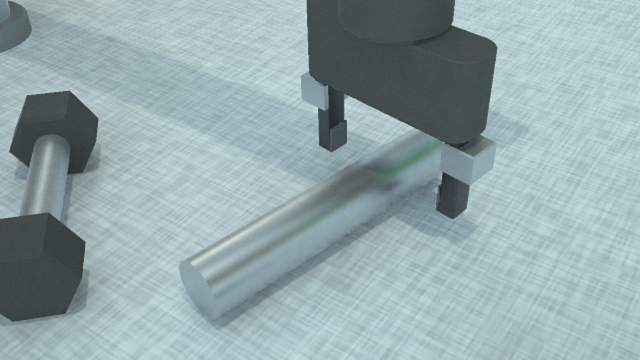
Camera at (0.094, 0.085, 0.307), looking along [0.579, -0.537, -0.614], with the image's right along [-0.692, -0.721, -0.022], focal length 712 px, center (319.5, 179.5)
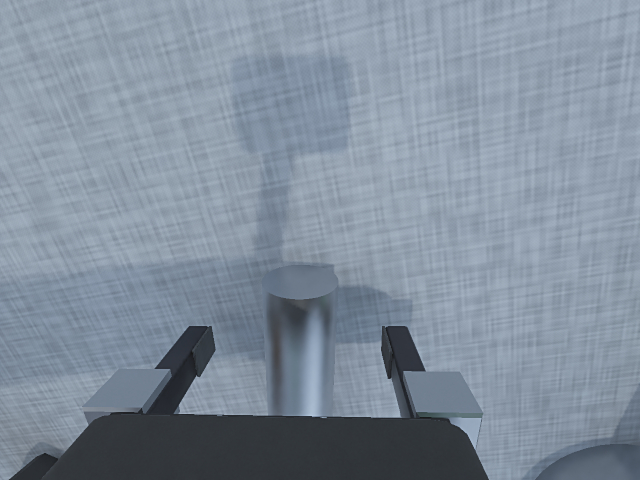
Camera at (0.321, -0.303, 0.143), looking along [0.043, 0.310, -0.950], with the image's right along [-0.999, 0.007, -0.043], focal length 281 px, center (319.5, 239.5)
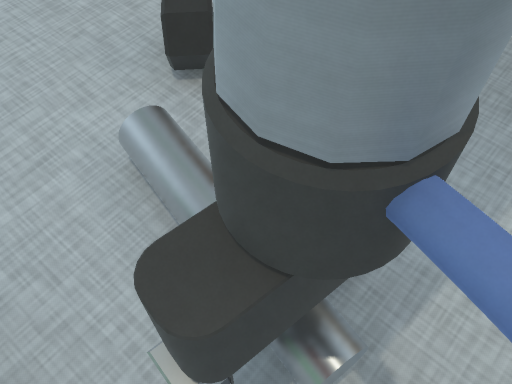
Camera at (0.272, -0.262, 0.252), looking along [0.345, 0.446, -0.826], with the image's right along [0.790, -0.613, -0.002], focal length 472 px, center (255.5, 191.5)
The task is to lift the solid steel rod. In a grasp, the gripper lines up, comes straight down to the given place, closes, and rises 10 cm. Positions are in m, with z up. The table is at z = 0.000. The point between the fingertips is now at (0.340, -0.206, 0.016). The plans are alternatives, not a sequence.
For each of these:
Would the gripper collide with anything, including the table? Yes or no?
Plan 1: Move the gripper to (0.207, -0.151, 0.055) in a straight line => Yes
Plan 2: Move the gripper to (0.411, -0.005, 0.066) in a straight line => No
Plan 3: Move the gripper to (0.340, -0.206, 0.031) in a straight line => No
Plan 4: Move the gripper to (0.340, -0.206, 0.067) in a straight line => No
